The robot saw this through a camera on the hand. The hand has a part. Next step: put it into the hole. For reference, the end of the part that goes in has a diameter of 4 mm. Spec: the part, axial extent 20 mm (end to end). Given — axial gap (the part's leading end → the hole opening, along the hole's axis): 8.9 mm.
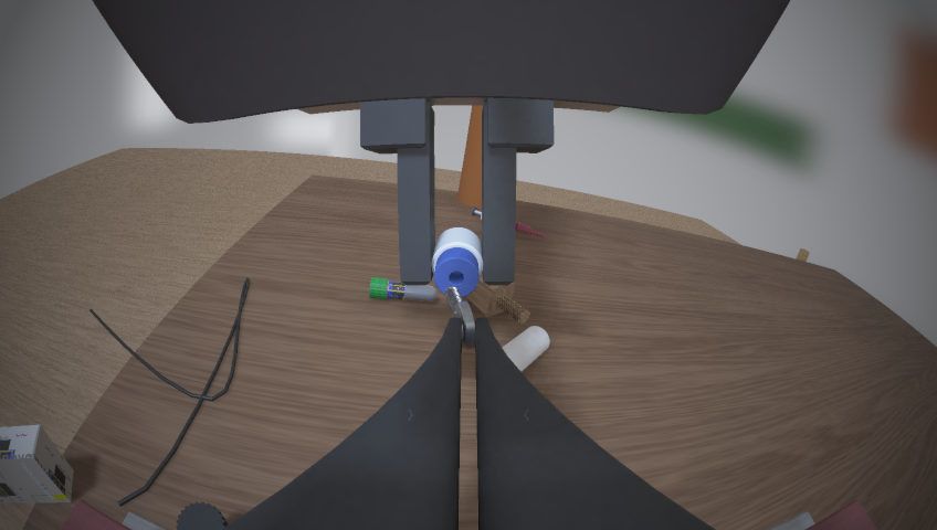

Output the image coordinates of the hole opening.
(456, 278)
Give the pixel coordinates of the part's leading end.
(451, 291)
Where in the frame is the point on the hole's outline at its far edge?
(456, 284)
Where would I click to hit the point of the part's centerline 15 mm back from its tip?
(465, 327)
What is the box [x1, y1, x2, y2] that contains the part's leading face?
[444, 285, 458, 297]
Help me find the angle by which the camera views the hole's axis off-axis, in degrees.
27
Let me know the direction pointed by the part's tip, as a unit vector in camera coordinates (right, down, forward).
[-0.26, -0.55, 0.80]
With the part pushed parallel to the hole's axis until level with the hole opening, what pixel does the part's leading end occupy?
(452, 277)
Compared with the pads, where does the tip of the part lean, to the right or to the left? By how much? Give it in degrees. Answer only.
15 degrees left
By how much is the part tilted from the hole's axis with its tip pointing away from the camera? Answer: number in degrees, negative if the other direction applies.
-9
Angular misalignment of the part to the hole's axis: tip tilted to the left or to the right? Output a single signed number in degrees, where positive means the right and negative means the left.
-16
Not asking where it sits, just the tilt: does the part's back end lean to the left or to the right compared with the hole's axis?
Right
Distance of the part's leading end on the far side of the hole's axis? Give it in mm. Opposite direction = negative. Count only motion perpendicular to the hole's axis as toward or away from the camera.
0
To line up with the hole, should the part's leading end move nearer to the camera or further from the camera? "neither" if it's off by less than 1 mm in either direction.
neither
